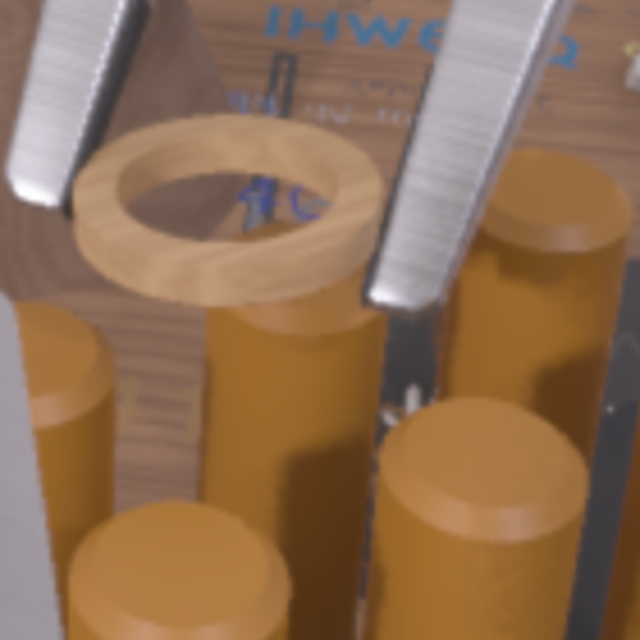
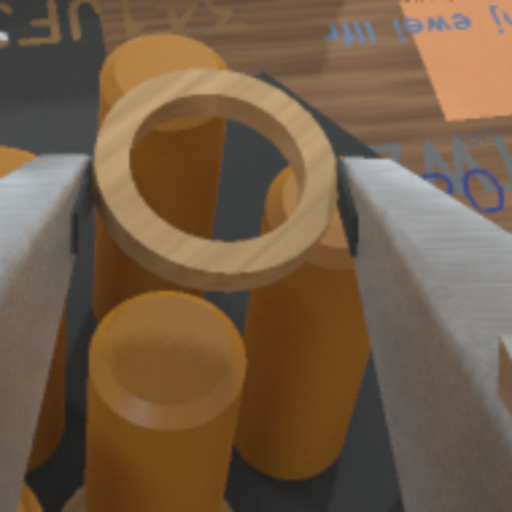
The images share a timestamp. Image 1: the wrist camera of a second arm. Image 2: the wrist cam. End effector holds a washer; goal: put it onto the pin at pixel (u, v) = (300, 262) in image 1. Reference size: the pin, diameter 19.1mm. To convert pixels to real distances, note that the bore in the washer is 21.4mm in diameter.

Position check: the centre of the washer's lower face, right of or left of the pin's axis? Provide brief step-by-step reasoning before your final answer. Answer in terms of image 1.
Leading end at [227, 225], pin at [300, 262]
Gap along the axis ≈ 13.2 mm
Pushed straight on, it lands at [221, 335]
Its miss has a component of 73.2 px left
Scale that way ≈ 9.87 px/mm
Offset = 73.2 / 9.87 = 7.4 mm
=> Left
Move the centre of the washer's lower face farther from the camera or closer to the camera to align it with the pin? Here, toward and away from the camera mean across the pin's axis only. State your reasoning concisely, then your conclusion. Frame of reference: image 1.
Image 1: leading end at [227, 225], pin at [300, 262]
Image 2: leading end at [212, 185], pin at [168, 348]
Let g be the gap along the axis, d the offset away from image 1's camera, and s the offset to the right in image 1
s ≈ -7.4 mm
In image 1 it looks 2.9 mm out along the axis: 0.81 g + 0.59 d + 0.01 s = 2.9
In image 2 it looks 19.5 mm out along the axis: 0.53 g - 0.81 d - 0.25 s = 19.5
Solving: g = 13.2 mm, d = -13.1 mm
=> Farther
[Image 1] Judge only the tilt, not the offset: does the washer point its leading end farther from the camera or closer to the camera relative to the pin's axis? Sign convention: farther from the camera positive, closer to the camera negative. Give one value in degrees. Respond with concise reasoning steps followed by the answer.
Leading end at [227, 225]
10 mm back along its center line: [225, 133]
If it were straight, that would be at [232, 137]
The difference has a component of 4.8 px farther from the camera
At about 5.77 px/mm, that's 4.8 / 5.77 = 0.8 mm
Its top leans asin(0.8 / 10) = 5° that way, so its leading end points closer to the camera
=> -5
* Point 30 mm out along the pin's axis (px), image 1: [319, 12]
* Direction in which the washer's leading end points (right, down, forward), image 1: [0.05, 0.92, 0.38]
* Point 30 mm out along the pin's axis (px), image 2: [184, 193]
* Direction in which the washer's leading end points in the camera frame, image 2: [-0.18, 0.67, 0.73]
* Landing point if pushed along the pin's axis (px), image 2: [204, 250]
